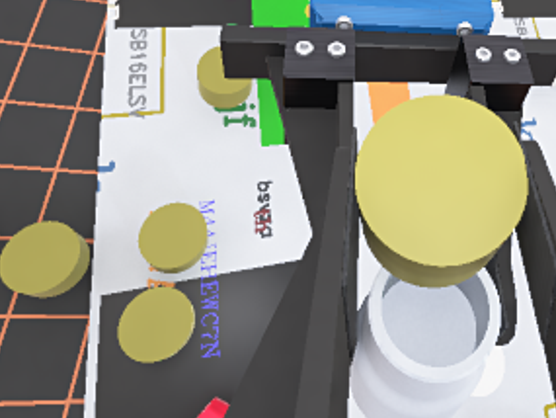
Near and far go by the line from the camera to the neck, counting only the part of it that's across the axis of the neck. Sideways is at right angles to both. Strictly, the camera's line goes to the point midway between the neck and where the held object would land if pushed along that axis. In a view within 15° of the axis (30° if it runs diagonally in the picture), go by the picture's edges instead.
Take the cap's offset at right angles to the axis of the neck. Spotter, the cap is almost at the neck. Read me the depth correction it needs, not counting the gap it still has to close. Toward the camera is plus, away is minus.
+15.5 mm
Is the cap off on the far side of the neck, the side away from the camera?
Yes
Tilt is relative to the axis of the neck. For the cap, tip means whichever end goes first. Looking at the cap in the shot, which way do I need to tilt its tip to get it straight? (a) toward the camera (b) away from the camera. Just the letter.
a
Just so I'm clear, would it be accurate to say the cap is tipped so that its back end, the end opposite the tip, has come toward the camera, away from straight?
Yes
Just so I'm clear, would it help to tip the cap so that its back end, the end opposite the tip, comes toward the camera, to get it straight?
No
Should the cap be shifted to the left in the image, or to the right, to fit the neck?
It should be shifted to the right.
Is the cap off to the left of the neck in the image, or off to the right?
It's off to the left.
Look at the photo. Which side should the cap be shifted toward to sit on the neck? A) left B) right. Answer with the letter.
B
